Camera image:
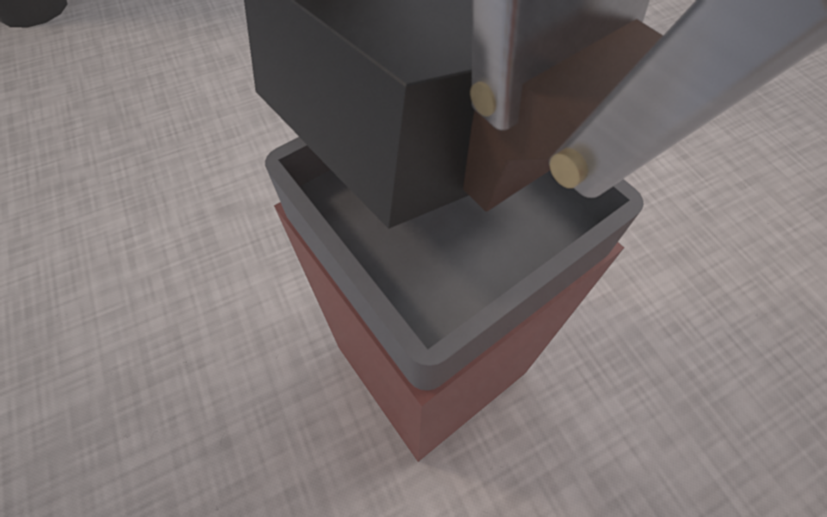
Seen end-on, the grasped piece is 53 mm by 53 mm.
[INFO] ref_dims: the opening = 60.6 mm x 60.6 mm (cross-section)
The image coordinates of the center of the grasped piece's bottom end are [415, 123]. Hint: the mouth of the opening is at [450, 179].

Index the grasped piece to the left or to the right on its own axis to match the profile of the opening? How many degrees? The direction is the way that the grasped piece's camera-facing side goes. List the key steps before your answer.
Across its lower end, its midline runs from [312, 152] to [494, 100]
Matched to the opening, that would run from [312, 152] to [494, 100]
So it's rolled about 0°
=> 0 degrees
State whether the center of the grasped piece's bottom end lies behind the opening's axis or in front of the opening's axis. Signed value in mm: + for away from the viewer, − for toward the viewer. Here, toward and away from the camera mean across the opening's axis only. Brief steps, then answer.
Lower end at [415, 123], opening at [450, 179]
Gap along the axis ≈ 9.8 mm
Pushed straight in, it lands at [415, 152]
Its miss has a component of 25.3 px away from the viewer
Scale that way ≈ 3.13 px/mm
Offset = 25.3 / 3.13 = 8.1 mm
=> +8.1
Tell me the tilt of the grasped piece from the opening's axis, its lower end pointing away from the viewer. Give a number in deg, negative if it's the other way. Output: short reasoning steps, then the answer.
If it were straight, the grasped piece would be seen about 46° from end-on
It's seen about 60° from end-on
Its back end leans 60 - 46 = 14° away from the viewer, so its lower end points toward the viewer
=> -14
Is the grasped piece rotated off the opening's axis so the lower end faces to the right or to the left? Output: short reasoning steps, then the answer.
Lower end at [415, 123]
20 mm back along its center line: [428, 33]
If it were straight, that would be at [415, 45]
The difference has a component of 11.7 px to the right
At about 5.07 px/mm, that's 11.7 / 5.07 = 2.3 mm
Its back end leans asin(2.3 / 20) = 7° that way, so its lower end points to the left
=> Left
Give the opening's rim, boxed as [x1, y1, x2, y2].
[277, 63, 630, 349]
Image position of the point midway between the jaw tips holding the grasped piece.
[420, 84]
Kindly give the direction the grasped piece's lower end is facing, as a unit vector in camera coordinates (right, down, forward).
[-0.14, 0.68, 0.72]
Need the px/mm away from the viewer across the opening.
3.2
